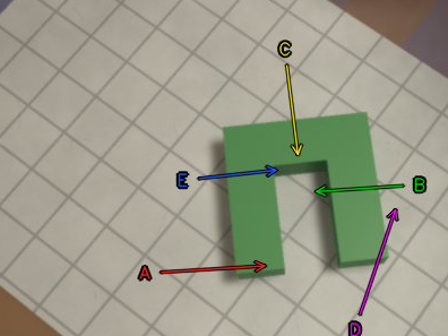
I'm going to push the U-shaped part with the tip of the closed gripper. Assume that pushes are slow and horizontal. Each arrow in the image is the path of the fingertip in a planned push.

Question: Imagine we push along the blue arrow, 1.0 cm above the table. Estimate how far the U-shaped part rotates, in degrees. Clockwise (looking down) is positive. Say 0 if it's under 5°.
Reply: 17
